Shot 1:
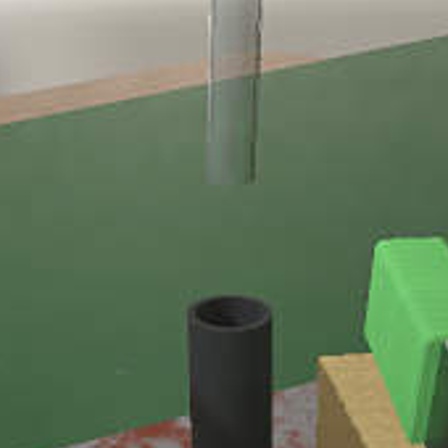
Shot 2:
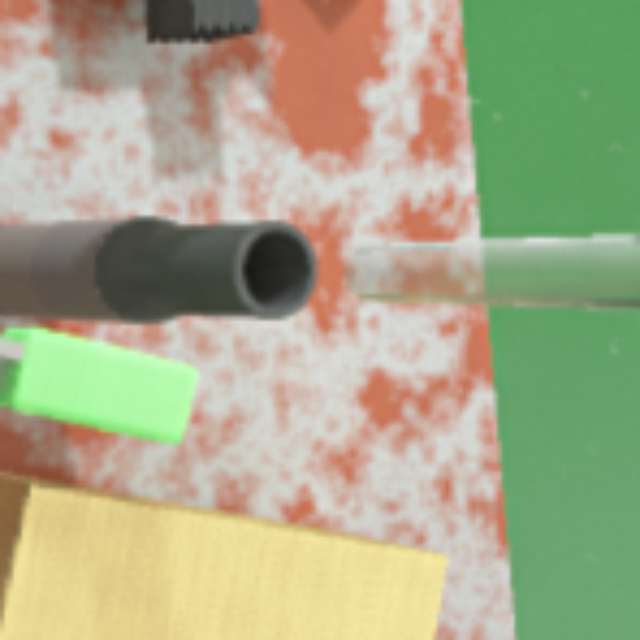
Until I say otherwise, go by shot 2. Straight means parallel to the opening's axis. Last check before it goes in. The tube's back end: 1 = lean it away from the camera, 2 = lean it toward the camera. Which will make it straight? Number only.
1

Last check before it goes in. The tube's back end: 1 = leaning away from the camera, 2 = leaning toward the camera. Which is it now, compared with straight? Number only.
2

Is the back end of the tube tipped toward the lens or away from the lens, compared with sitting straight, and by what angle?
Toward the lens, 7.4°
